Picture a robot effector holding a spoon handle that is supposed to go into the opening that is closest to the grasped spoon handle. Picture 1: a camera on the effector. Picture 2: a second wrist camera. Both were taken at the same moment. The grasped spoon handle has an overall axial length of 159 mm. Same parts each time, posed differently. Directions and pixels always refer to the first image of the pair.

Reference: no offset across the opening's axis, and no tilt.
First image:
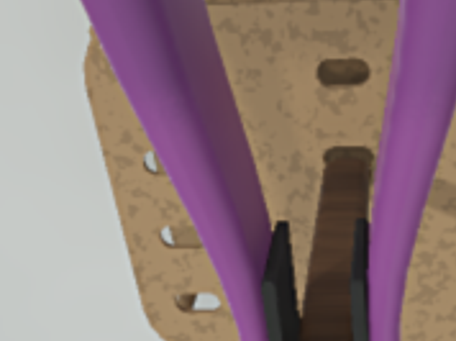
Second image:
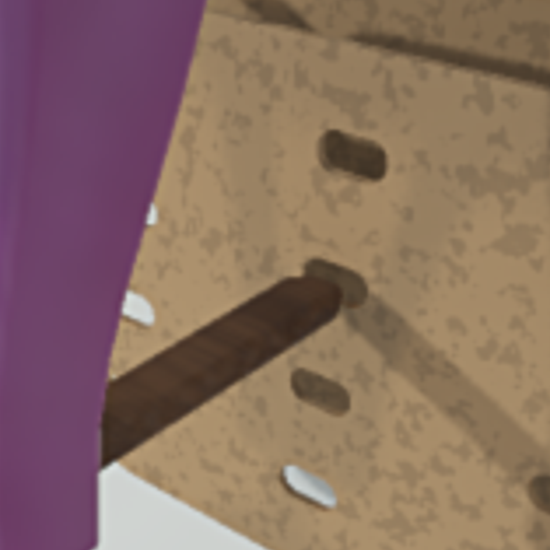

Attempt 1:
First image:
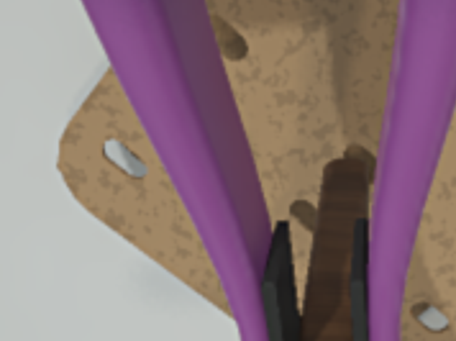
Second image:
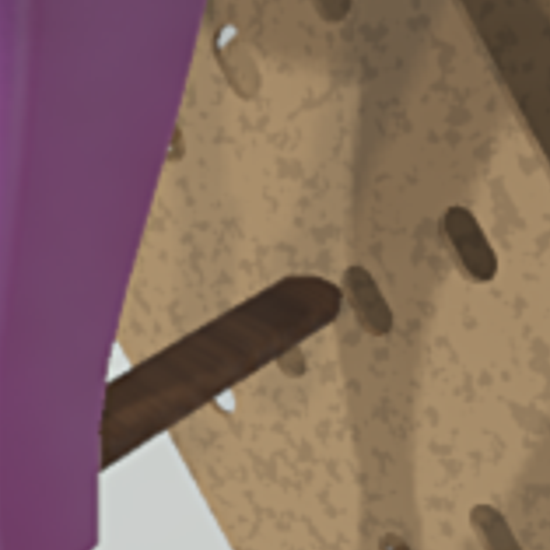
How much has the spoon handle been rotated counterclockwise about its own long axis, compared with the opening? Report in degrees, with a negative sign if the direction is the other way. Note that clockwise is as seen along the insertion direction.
40.7

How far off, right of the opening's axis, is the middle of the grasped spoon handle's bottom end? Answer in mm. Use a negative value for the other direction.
-4

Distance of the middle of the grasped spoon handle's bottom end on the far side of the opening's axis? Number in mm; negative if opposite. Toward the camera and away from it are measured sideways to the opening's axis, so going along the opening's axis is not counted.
-3
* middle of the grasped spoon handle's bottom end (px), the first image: (347, 164)
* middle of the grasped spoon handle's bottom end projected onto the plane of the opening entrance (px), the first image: (350, 151)
